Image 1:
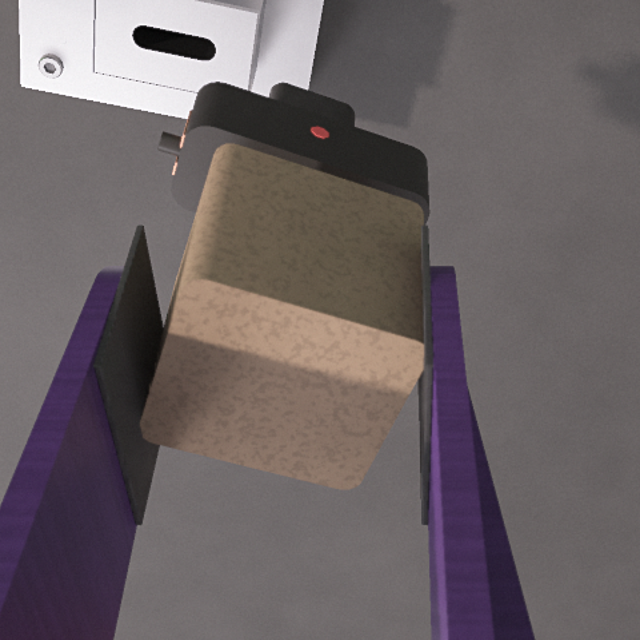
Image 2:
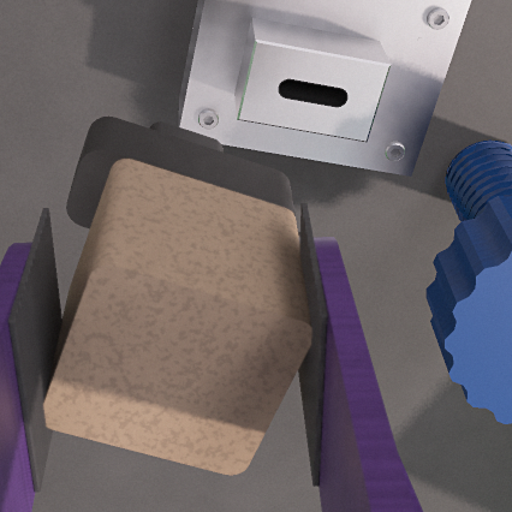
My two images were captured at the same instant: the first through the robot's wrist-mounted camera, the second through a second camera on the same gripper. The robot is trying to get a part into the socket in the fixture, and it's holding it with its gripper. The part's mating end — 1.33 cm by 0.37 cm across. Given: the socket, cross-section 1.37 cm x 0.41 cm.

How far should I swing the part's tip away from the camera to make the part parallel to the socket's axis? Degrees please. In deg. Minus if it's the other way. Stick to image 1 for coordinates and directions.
0
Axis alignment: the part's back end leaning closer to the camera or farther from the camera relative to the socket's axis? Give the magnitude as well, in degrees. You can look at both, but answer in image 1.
0°
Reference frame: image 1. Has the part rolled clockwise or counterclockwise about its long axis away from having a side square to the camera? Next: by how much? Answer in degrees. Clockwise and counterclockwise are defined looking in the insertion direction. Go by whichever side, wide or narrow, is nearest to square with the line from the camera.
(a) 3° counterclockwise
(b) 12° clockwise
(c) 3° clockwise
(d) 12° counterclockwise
b
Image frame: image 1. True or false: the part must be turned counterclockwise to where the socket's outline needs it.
True
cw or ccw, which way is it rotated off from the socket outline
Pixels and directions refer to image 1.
cw
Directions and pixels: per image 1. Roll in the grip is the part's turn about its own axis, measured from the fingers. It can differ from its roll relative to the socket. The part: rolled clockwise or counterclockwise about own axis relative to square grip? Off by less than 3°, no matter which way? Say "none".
Clockwise
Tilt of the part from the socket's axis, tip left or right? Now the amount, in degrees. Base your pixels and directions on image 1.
Left, 1°
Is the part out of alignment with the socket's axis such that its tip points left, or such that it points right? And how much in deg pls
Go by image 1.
Left, 1°
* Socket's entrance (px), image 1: [174, 43]
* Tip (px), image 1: [312, 103]
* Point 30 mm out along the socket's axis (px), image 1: [138, 135]
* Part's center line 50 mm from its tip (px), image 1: [288, 317]
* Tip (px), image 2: [185, 139]
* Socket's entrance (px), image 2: [313, 93]
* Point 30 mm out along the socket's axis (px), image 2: [333, 166]
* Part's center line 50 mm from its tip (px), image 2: [177, 311]
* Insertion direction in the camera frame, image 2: [-0.03, -0.49, 0.87]
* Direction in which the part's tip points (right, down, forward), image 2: [-0.01, -0.48, 0.88]
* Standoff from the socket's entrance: 19 mm
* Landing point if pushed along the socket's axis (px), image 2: [186, 94]
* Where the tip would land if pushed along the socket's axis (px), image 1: [321, 46]
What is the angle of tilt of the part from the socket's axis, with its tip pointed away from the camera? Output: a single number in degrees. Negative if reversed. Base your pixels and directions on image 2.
1
